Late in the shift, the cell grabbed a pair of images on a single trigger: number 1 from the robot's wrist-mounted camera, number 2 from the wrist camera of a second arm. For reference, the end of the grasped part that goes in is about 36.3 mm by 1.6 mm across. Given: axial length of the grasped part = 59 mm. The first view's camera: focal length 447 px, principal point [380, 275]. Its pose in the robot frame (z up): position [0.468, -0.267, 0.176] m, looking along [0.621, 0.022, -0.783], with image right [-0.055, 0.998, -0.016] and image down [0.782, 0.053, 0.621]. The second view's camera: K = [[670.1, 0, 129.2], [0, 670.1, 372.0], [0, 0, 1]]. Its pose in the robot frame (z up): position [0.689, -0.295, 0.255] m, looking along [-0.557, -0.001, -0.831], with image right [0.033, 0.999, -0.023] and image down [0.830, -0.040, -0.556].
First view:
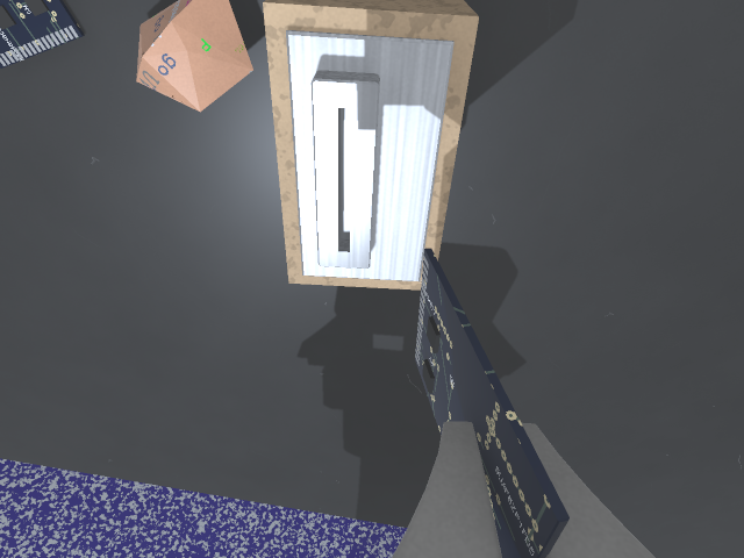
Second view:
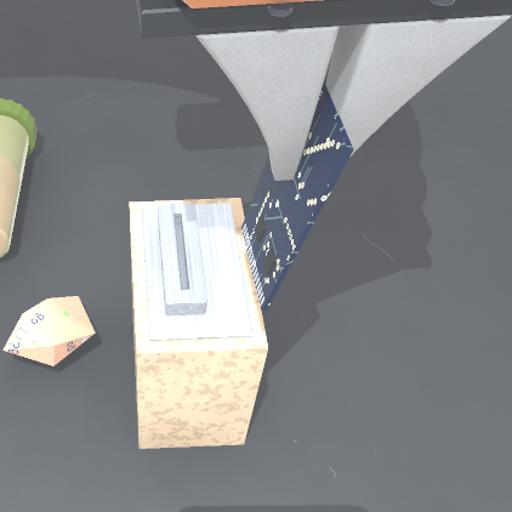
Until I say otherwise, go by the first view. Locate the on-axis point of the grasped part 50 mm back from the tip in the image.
[505, 512]

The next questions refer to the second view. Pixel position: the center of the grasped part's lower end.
[252, 267]

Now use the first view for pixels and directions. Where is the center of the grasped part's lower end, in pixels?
[422, 308]

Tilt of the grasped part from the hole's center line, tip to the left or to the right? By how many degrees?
left, 12 deg

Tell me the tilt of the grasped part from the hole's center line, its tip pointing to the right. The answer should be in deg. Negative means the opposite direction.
-12

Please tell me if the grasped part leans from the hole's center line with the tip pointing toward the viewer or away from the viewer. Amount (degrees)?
away, 1 deg

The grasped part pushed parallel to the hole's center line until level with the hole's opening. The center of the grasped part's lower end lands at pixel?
[418, 270]

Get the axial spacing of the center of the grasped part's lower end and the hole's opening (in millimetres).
15 mm

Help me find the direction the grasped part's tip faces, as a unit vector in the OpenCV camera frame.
[-0.20, -0.60, 0.77]

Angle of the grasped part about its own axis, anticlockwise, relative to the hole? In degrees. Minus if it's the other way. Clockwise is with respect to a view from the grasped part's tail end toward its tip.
2

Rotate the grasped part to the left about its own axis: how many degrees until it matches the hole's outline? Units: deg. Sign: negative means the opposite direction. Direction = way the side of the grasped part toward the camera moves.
-2

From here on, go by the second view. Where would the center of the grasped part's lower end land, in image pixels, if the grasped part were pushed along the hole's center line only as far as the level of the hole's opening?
[247, 298]

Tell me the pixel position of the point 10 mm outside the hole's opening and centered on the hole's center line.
[182, 229]

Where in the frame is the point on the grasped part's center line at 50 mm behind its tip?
[316, 134]

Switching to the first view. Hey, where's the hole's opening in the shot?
[344, 187]

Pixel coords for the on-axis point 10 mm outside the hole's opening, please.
[341, 208]

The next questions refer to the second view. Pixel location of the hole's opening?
[181, 249]

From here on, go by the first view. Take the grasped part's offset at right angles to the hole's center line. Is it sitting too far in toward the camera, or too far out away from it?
Too far out away from it

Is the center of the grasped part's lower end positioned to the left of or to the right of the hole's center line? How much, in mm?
right, 19 mm

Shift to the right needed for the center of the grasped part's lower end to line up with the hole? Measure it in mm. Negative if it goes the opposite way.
-19

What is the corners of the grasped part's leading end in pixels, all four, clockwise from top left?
[424, 248], [431, 247], [420, 357], [414, 358]

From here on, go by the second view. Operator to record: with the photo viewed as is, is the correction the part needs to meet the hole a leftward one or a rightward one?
Leftward
